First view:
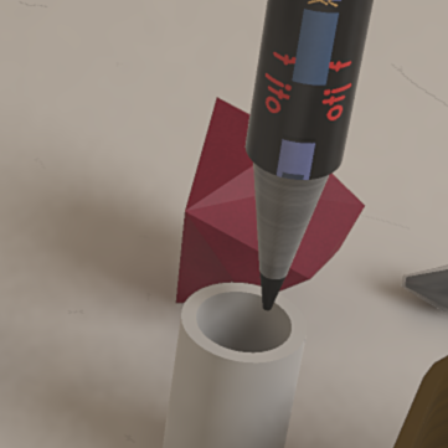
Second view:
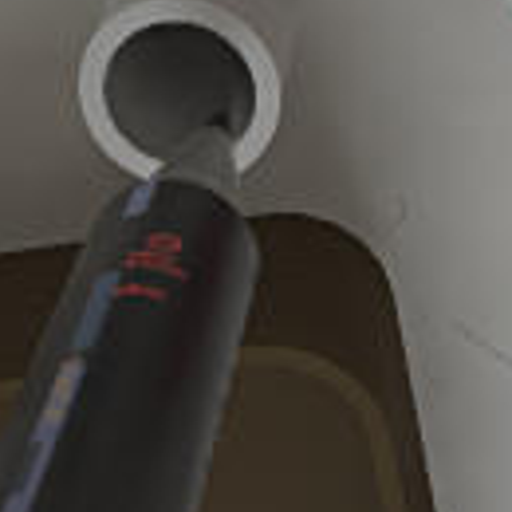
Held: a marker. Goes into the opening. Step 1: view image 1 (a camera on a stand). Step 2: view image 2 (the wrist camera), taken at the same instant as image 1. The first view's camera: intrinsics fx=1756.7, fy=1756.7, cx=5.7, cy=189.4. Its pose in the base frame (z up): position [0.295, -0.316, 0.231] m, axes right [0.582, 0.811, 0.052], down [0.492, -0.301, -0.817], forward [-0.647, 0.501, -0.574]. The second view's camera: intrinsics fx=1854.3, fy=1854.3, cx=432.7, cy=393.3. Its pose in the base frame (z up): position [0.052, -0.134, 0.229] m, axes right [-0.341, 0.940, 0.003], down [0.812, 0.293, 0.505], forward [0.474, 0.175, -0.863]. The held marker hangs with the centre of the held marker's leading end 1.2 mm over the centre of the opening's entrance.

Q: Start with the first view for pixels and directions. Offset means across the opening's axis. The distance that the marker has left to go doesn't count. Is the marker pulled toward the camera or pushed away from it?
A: pushed

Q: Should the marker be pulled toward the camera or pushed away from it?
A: pulled
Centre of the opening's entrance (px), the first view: [243, 321]
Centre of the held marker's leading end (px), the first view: [267, 307]
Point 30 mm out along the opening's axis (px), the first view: [267, 181]
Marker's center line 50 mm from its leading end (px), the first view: [307, 70]
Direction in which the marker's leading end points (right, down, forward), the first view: [-0.04, 0.79, 0.61]
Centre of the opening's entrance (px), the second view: [179, 94]
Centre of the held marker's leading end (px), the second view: [221, 115]
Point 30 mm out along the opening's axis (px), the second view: [143, 209]
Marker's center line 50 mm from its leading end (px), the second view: [145, 338]
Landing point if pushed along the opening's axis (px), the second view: [222, 111]
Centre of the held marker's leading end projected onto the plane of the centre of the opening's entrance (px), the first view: [266, 312]

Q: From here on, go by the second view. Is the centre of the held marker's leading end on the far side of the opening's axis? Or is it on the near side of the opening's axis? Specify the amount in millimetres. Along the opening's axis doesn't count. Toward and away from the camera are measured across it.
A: Far side, 0.5 mm

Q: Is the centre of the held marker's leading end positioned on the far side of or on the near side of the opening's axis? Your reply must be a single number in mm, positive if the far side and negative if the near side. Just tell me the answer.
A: 0.5
